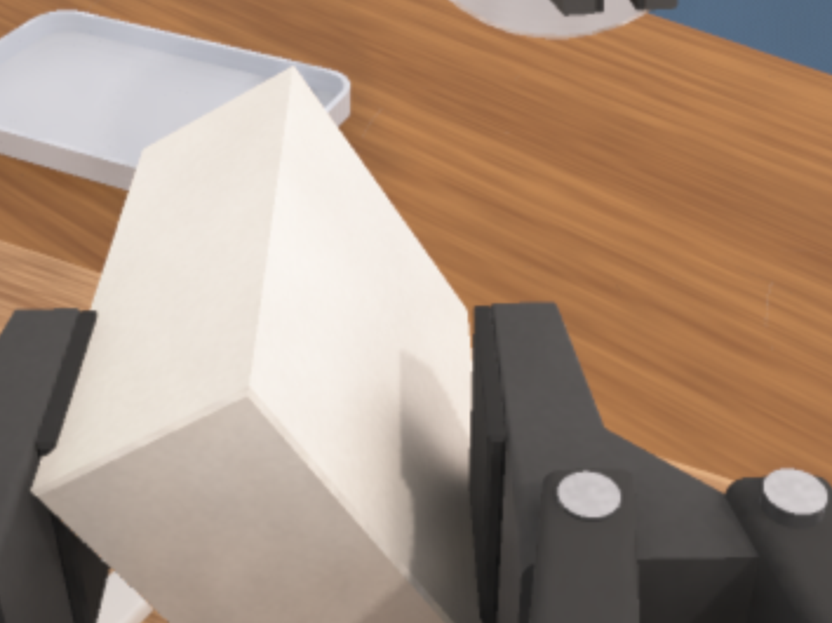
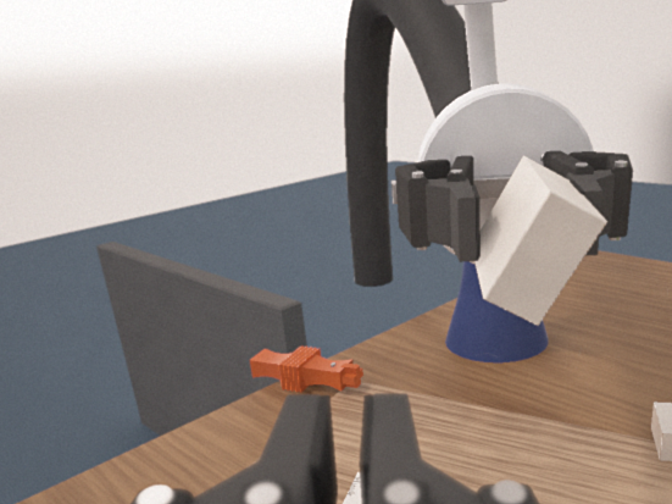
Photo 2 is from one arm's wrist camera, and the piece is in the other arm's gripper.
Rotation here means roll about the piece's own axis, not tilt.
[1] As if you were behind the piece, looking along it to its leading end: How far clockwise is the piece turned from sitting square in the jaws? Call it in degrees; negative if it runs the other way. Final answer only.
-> -30

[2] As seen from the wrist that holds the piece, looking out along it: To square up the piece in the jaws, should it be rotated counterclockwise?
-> no

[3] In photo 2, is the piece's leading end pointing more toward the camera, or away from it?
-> toward

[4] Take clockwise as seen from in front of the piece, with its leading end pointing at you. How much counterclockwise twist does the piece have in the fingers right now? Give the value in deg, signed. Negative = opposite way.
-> -30
